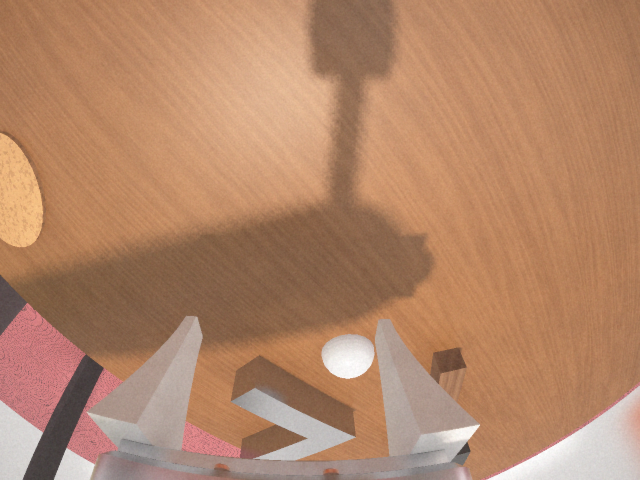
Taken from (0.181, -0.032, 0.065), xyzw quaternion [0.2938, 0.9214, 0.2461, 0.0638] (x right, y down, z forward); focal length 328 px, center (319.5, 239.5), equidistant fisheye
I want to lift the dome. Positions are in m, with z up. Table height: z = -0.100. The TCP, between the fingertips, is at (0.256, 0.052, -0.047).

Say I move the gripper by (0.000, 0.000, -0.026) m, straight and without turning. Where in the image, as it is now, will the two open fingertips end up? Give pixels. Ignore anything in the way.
(211, 293) and (369, 295)

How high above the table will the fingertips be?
0.027 m

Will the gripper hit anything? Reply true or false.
false
